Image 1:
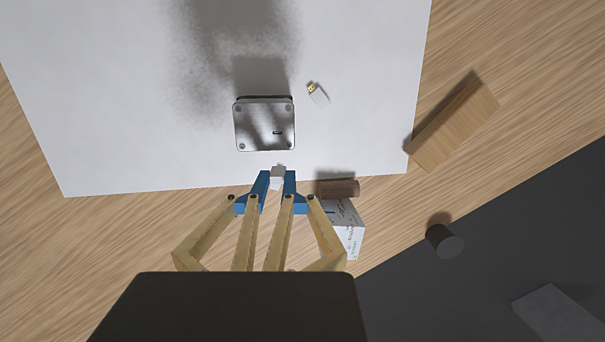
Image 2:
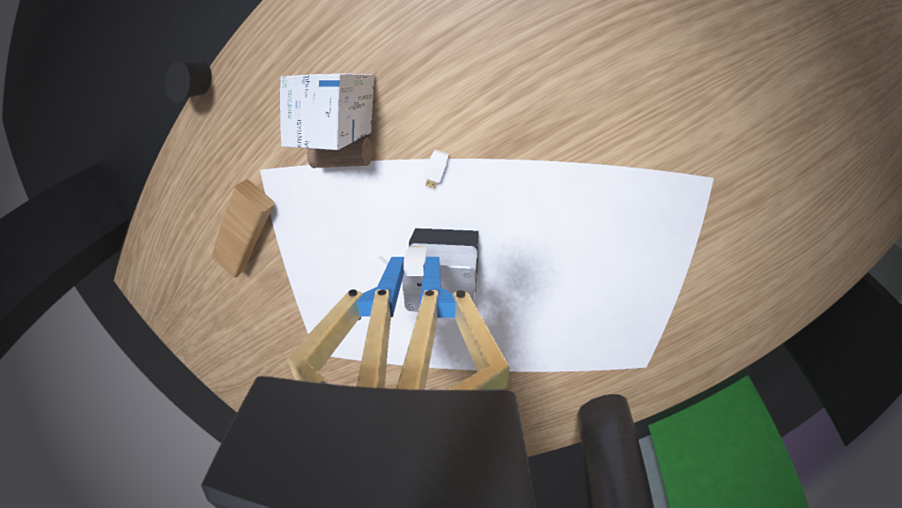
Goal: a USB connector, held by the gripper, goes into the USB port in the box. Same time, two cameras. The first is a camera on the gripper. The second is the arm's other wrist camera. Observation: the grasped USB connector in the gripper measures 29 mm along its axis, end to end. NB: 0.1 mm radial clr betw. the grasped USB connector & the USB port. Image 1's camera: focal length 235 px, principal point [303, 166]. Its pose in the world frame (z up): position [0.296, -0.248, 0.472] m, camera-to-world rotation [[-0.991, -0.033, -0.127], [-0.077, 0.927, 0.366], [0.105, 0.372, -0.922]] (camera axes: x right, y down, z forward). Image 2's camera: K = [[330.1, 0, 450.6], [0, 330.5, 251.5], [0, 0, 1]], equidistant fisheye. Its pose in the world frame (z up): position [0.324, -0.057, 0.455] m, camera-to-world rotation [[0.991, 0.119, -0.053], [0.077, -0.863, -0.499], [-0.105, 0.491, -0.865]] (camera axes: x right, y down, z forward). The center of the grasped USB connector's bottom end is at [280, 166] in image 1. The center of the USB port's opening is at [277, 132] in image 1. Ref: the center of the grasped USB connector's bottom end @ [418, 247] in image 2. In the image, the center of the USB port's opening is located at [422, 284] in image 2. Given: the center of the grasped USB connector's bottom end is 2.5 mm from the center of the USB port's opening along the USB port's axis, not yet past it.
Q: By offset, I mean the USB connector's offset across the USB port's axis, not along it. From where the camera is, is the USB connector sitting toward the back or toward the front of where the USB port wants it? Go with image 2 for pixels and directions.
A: front

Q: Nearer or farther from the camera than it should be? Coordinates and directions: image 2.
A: nearer
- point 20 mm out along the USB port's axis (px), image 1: [277, 138]
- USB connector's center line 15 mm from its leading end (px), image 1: [278, 173]
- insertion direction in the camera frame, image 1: [-0.11, -0.37, 0.92]
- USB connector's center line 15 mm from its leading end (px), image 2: [416, 258]
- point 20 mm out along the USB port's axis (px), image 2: [417, 301]
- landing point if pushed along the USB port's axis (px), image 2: [418, 245]
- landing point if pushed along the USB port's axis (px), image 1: [280, 165]
